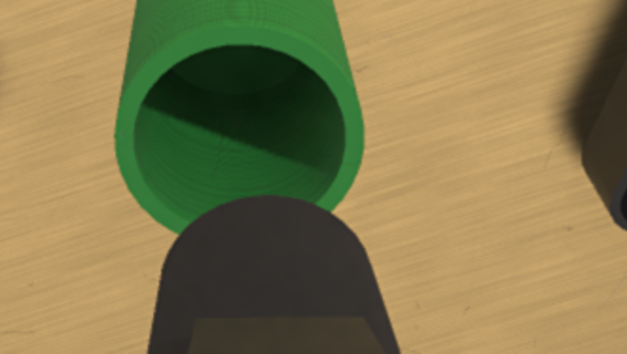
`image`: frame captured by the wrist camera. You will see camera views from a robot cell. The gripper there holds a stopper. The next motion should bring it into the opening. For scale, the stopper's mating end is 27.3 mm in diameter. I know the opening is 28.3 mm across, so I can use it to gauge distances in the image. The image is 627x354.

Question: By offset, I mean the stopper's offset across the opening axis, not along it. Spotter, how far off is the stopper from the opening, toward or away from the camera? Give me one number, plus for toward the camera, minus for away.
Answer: -6.1 mm
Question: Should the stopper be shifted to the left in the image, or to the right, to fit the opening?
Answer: It should be shifted to the left.
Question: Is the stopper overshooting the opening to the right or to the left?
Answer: right
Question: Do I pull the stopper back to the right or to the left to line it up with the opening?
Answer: left
